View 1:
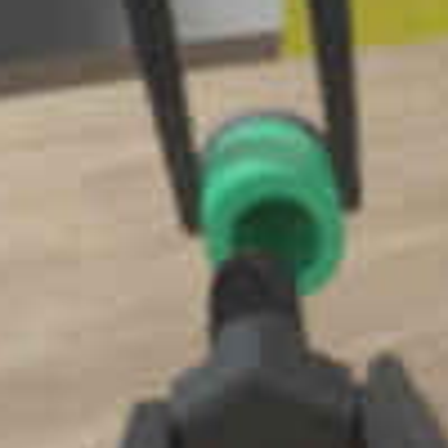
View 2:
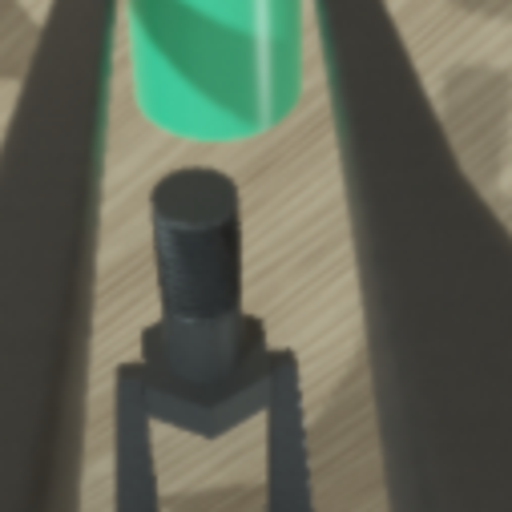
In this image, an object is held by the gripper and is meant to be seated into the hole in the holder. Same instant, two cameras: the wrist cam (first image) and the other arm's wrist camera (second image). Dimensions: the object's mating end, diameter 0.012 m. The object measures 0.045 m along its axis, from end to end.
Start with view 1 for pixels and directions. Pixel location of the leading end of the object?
(252, 289)
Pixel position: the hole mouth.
(275, 239)
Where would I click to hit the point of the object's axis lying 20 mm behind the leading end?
(259, 356)
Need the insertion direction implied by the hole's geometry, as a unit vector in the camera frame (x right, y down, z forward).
[0.04, -0.34, 0.94]
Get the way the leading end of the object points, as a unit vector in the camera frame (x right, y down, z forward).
[0.03, -0.34, 0.94]
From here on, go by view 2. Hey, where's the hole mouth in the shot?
(218, 84)
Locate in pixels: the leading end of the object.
(194, 194)
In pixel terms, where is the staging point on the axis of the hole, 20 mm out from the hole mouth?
(223, 196)
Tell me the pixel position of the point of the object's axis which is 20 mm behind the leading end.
(200, 290)
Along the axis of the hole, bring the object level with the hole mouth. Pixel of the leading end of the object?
(188, 90)
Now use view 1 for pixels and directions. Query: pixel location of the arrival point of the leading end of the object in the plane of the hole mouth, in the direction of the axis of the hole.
(248, 238)
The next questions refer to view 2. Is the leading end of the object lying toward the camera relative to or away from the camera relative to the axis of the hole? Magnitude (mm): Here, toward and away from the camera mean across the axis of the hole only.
1 mm toward
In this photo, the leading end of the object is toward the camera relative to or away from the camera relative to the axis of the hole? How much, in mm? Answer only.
1 mm toward
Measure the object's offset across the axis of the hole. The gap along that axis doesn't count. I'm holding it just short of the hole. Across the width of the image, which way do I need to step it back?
To the right.
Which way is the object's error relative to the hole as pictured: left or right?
Left
